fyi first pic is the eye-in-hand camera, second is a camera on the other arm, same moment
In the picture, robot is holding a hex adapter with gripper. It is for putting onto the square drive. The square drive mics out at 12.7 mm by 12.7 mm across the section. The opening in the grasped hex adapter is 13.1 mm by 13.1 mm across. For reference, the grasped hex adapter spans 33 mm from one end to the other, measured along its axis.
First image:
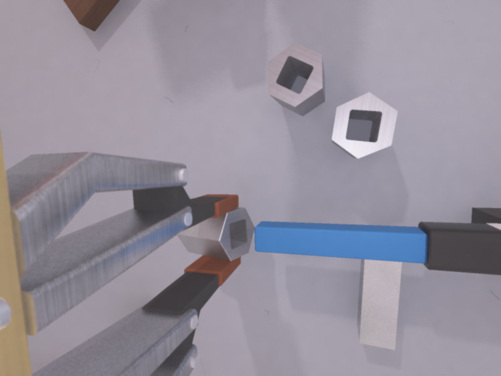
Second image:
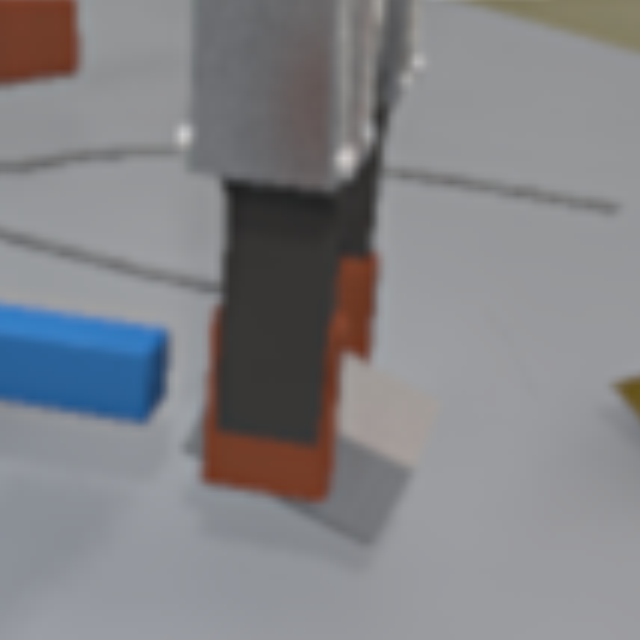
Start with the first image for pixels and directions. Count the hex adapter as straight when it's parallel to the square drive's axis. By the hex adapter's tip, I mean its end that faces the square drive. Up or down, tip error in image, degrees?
Down 3°
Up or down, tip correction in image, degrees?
Up 3°
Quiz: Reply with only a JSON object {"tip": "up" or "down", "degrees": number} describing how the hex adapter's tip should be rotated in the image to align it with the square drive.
{"tip": "up", "degrees": 3}
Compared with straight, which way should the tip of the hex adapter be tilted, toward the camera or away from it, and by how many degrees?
Away from the camera, 21°
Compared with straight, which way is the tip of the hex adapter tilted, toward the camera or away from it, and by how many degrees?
Toward the camera, 21°
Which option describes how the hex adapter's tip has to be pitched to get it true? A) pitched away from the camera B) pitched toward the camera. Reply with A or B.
A
